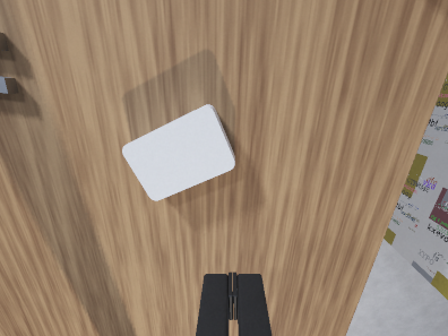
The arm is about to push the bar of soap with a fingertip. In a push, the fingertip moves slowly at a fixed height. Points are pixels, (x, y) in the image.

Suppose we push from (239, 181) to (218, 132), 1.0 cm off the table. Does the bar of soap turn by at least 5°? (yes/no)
yes
